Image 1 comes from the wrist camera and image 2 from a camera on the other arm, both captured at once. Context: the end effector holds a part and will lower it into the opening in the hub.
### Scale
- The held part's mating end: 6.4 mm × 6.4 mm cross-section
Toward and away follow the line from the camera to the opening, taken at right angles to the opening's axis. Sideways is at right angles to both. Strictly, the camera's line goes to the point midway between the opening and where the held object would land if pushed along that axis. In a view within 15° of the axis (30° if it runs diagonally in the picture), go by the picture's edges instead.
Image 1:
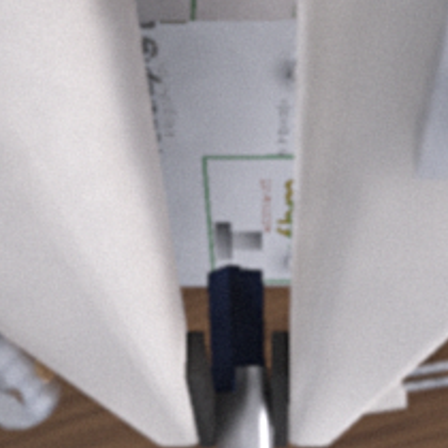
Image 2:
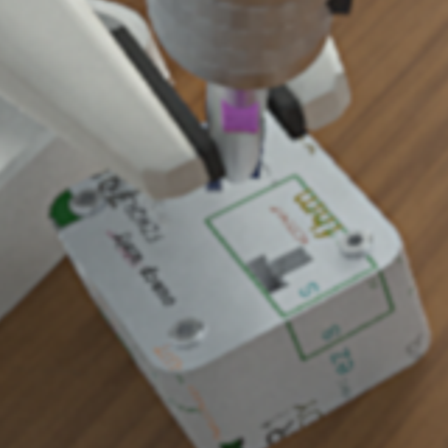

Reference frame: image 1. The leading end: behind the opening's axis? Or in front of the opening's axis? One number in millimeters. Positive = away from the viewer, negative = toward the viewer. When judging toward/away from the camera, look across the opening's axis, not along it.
-7
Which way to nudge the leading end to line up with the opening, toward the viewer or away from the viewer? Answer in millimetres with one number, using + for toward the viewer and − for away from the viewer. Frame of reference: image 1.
-7
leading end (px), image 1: [238, 269]
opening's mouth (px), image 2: [282, 265]
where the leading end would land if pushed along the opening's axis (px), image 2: [260, 235]
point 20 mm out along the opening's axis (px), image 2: [236, 154]
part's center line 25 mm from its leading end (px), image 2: [236, 100]
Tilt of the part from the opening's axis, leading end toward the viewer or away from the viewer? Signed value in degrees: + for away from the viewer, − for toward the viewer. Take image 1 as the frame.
-34
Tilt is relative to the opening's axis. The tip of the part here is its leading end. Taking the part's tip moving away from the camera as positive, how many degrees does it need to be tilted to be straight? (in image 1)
34°
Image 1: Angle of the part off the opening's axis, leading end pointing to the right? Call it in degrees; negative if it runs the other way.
-2
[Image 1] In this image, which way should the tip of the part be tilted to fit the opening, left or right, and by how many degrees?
Right, 2 degrees
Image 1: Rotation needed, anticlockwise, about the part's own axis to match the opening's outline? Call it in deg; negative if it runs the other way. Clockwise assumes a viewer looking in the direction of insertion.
+29
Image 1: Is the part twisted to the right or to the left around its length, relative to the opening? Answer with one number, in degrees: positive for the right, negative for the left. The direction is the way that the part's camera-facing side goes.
+29
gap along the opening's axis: 12 mm
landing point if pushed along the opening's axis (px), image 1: [238, 203]
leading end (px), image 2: [232, 168]
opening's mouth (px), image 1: [237, 241]
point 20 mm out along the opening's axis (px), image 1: [237, 347]
